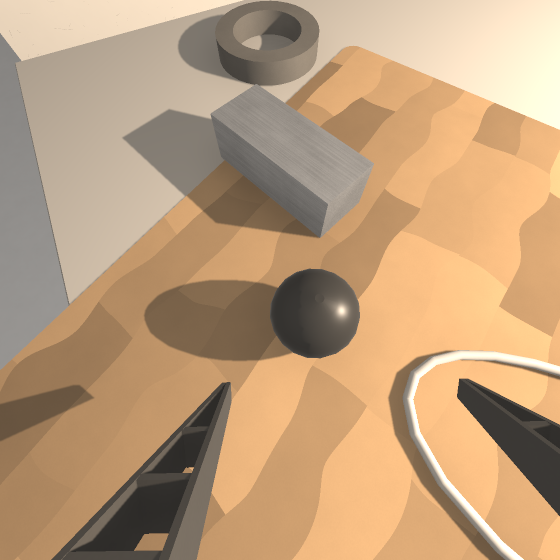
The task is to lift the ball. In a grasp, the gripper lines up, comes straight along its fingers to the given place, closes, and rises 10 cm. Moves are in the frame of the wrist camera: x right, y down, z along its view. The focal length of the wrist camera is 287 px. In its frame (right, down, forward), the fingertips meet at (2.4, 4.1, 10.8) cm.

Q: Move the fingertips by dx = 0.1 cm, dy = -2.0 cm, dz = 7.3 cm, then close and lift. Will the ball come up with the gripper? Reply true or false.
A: true
